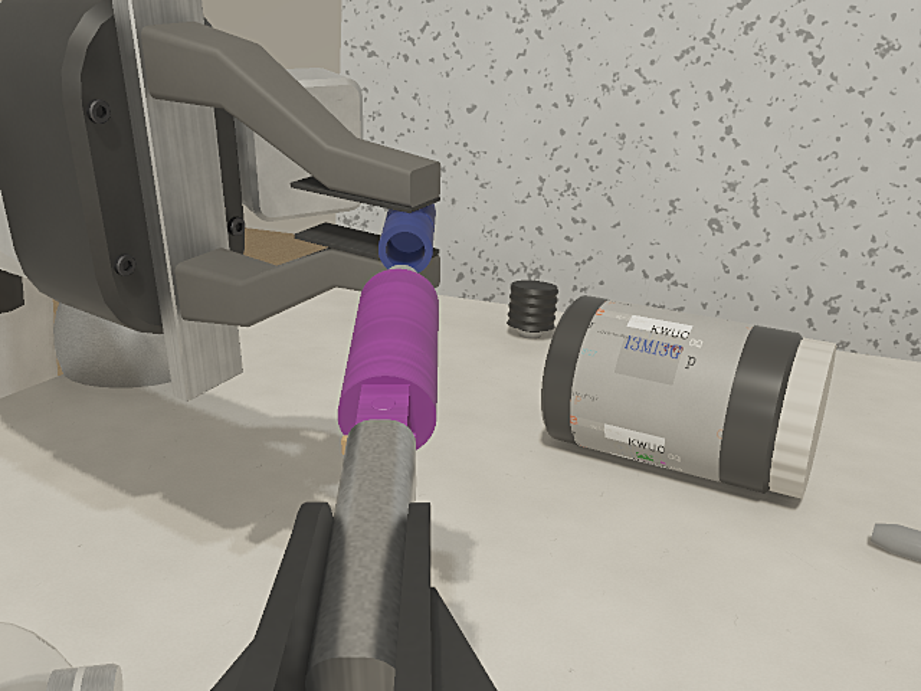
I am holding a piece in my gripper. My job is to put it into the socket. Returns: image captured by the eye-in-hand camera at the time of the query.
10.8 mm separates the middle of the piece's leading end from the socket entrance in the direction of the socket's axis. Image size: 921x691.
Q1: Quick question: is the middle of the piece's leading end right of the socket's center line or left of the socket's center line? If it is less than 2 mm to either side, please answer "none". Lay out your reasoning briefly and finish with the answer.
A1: Tip at (401, 280), socket at (405, 250)
Gap along the axis ≈ 10.8 mm
Pushed straight in, it lands at (405, 258)
Its miss has a component of 1.7 px right
Scale that way ≈ 5.55 px/mm
Offset = 1.7 / 5.55 = 0.3 mm
Answer: none

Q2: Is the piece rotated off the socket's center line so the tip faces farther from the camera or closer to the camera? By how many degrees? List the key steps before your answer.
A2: If it were straight, the piece would be seen about 22° from end-on
It's seen about 26° from end-on
Its rear end leans 26 - 22 = 4° farther from the camera, so its tip points closer to the camera
Answer: Closer, 4°

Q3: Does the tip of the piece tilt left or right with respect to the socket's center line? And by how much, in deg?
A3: Left, 2°

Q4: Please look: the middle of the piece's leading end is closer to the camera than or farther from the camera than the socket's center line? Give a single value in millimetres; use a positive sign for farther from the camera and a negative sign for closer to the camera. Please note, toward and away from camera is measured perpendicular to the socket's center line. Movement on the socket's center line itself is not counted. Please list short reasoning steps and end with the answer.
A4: Tip at (401, 280), socket at (405, 250)
Gap along the axis ≈ 10.8 mm
Pushed straight in, it lands at (405, 258)
Its miss has a component of 7.7 px farther from the camera
Scale that way ≈ 5.21 px/mm
Offset = 7.7 / 5.21 = 1.5 mm
Answer: 1.5

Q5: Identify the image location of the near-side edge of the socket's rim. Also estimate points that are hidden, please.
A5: (408, 232)

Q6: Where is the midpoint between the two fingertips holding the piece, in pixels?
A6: (373, 538)

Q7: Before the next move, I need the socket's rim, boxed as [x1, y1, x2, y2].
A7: [385, 231, 424, 268]

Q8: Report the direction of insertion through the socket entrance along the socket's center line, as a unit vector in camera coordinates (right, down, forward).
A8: [0.00, -0.44, 0.90]

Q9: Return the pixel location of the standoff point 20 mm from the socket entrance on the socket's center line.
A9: (397, 293)

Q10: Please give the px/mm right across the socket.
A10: 5.6

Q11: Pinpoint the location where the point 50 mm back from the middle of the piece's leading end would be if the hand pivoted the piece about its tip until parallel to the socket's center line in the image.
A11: (374, 440)
